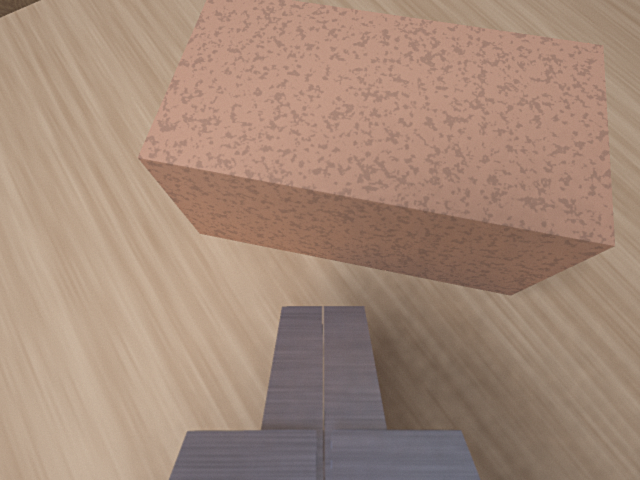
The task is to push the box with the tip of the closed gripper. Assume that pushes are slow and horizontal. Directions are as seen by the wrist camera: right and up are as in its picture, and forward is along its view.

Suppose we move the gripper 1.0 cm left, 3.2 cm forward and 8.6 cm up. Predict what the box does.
It slides, and turns clockwise by about 45° (seen from above).

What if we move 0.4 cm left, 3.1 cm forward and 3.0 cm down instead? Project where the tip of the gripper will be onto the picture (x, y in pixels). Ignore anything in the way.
(310, 396)

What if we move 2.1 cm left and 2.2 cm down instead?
(238, 414)

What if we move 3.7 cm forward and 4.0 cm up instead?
(322, 184)

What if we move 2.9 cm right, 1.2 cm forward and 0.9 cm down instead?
(425, 349)

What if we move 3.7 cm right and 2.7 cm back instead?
(529, 358)

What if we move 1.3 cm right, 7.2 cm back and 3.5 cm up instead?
(528, 19)
